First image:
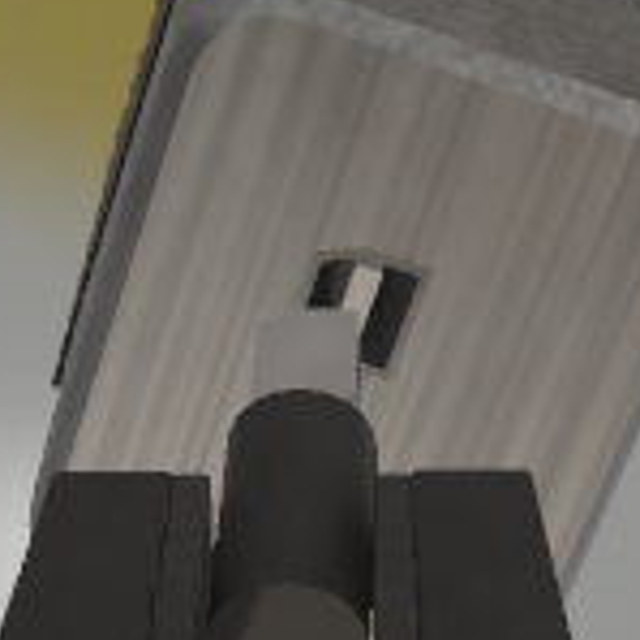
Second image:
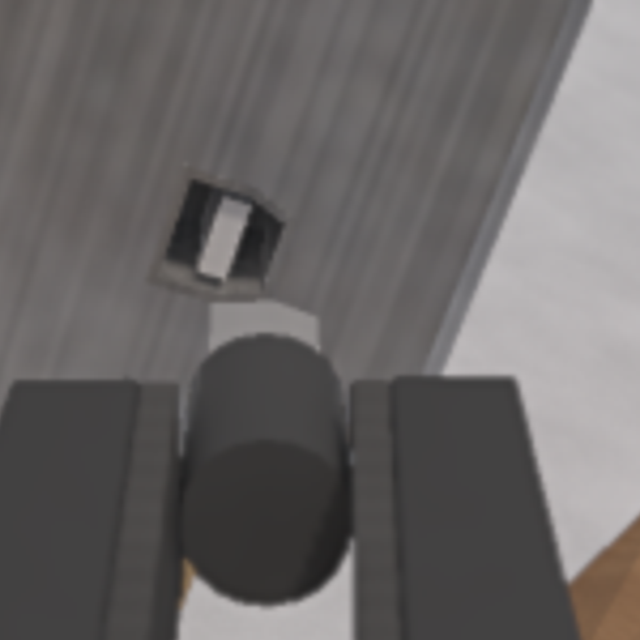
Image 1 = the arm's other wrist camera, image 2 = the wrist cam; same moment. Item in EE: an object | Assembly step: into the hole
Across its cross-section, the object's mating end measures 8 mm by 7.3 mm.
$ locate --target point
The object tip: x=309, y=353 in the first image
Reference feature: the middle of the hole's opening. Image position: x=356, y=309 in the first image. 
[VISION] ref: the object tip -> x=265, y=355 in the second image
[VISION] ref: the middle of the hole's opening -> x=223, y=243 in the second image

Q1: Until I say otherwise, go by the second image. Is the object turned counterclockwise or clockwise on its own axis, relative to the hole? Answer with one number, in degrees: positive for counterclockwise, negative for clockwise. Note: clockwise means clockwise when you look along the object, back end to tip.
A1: +19

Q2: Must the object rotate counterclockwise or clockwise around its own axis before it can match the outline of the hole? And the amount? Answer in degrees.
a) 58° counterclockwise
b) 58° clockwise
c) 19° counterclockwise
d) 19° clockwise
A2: d

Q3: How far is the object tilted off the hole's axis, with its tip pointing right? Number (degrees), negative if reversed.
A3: -1

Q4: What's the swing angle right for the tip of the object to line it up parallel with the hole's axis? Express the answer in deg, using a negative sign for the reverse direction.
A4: +1

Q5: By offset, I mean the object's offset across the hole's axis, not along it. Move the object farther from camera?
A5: No

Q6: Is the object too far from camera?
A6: Yes

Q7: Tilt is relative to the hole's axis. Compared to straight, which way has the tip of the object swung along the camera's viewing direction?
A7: Away from the camera
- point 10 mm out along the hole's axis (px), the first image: x=356, y=362
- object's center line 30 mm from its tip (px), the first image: x=290, y=617
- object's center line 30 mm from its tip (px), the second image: x=266, y=505
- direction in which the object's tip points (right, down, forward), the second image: [-0.05, -0.34, 0.94]
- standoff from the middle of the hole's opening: 0.0139 m
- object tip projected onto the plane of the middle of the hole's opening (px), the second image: x=269, y=272
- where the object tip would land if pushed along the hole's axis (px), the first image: x=312, y=279

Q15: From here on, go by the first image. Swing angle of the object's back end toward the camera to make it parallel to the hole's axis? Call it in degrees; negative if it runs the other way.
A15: +9

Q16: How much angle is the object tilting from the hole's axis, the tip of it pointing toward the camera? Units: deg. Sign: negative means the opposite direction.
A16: +9
